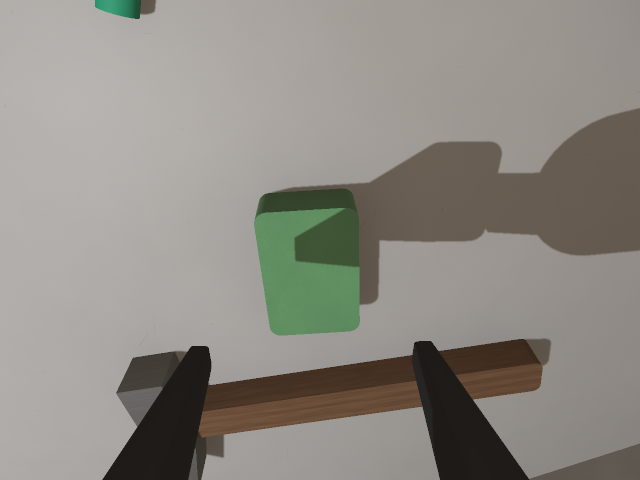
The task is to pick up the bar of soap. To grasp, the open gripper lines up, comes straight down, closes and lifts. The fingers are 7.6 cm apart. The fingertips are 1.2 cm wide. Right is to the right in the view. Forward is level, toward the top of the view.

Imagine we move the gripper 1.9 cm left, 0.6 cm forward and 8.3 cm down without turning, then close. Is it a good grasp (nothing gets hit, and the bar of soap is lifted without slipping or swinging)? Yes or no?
No
